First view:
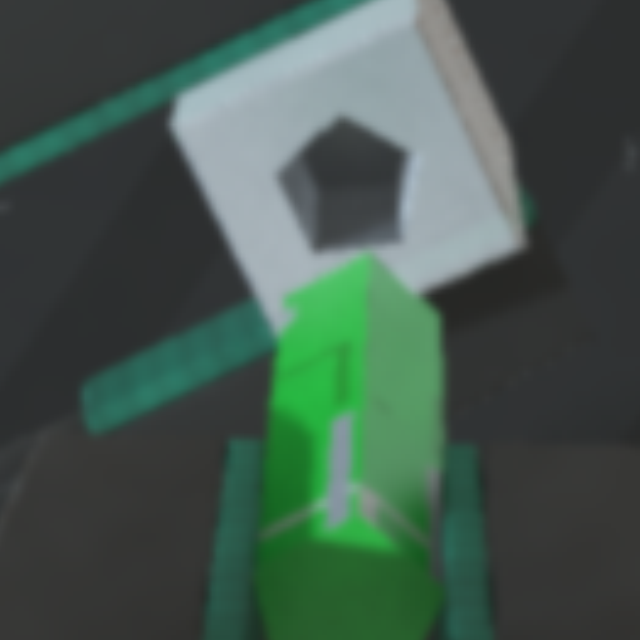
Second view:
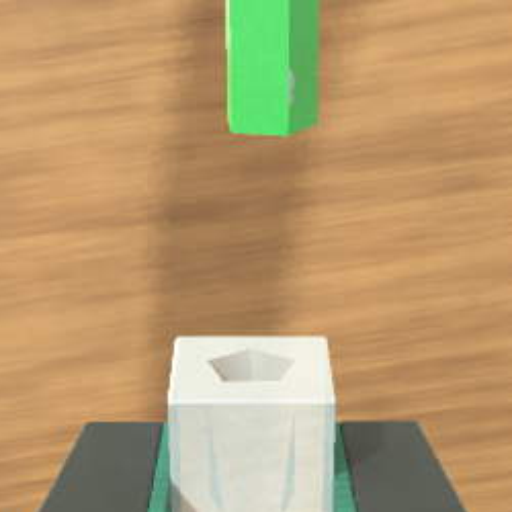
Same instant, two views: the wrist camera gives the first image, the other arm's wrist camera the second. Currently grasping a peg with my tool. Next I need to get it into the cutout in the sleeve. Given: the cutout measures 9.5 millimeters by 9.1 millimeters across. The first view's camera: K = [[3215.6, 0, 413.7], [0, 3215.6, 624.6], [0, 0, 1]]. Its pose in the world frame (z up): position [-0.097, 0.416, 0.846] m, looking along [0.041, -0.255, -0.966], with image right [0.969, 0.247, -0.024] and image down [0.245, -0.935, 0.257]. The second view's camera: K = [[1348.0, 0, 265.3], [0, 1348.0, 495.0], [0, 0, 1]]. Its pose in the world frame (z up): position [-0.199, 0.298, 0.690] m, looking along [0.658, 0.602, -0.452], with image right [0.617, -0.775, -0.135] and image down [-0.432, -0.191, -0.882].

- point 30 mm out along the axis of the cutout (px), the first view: (346, 325)
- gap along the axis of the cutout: 25.4 mm
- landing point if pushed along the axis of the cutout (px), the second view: (268, 366)
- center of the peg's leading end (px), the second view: (268, 124)
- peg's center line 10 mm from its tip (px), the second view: (268, 17)
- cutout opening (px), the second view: (251, 366)
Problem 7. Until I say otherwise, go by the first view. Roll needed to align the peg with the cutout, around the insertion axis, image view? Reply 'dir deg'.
ccw 14
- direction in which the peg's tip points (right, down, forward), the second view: [0.00, 0.87, 0.48]
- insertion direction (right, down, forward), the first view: [-0.01, -0.38, 0.92]
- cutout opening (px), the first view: (349, 188)
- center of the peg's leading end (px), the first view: (359, 330)
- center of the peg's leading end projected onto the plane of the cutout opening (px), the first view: (360, 213)
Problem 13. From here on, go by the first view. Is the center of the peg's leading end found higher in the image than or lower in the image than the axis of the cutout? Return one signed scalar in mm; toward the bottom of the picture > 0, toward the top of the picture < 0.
+1.7
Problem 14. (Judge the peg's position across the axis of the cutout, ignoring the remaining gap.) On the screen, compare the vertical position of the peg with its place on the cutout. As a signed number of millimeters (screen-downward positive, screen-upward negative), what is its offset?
+1.7 mm
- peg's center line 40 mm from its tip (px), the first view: (347, 590)
